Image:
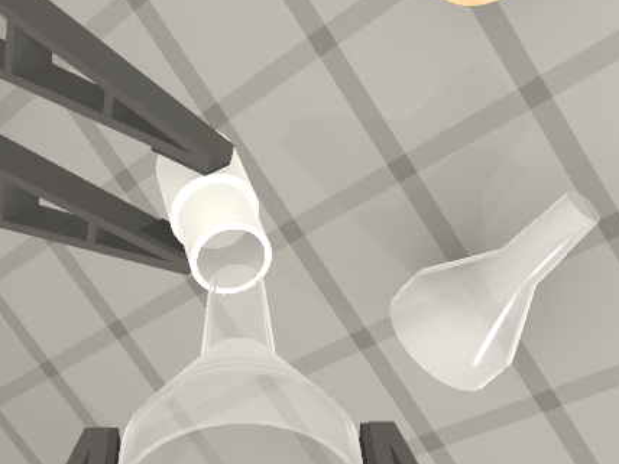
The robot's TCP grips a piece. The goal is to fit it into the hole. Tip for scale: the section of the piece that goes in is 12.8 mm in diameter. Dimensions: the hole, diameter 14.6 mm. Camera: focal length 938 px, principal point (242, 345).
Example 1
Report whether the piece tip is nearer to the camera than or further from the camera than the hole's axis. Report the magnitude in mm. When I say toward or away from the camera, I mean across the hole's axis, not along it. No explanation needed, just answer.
Nearer, 8.7 mm

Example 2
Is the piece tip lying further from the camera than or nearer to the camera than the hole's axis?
Nearer

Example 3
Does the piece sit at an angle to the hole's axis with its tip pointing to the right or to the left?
Right

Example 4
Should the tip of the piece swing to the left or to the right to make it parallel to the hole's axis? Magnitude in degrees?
Left, 10.5°

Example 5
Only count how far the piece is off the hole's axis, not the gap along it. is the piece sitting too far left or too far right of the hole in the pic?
too far left

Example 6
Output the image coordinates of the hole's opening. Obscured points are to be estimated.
(231, 259)

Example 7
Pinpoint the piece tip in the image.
(236, 287)

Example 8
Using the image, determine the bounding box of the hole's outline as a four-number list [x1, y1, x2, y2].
[196, 228, 265, 288]

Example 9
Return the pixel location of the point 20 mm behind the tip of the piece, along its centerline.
(238, 356)

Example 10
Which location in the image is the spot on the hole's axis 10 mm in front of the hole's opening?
(240, 285)

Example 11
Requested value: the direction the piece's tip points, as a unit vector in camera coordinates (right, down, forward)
[-0.02, -0.62, 0.78]

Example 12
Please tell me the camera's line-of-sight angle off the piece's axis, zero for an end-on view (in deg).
34.8°

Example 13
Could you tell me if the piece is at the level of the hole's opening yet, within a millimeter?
No

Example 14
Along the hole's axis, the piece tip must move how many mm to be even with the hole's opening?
22.2 mm

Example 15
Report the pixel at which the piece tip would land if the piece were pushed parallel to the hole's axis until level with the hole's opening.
(215, 227)

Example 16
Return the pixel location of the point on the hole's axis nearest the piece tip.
(253, 320)
